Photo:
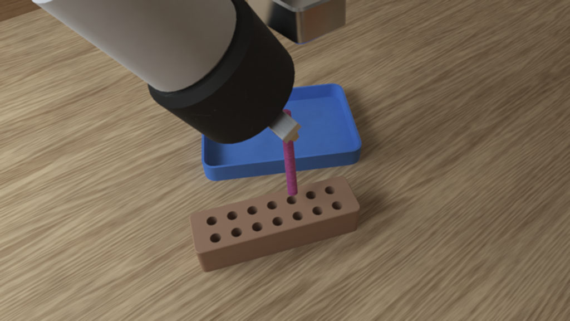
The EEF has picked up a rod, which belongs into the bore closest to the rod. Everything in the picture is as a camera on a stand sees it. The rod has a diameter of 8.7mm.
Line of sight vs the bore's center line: 37.5 deg
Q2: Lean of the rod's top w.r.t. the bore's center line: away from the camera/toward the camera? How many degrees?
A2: Away, 14.4 deg
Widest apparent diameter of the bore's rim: 11 px
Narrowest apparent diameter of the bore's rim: 8 px
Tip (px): (292, 193)
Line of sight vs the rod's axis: 52.8 deg
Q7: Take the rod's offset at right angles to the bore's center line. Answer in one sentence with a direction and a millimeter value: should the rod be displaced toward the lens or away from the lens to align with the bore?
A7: It should be displaced 1.7 mm away from the lens.
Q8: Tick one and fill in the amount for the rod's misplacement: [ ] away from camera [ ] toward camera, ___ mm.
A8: Toward camera, 1.7 mm
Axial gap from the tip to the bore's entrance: 11.0 mm
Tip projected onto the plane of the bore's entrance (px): (293, 201)
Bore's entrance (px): (291, 200)
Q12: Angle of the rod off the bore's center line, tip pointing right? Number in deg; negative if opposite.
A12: 2.3
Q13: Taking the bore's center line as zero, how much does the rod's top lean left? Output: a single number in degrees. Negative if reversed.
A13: 2.3
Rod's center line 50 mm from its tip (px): (288, 143)
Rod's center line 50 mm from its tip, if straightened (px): (291, 153)
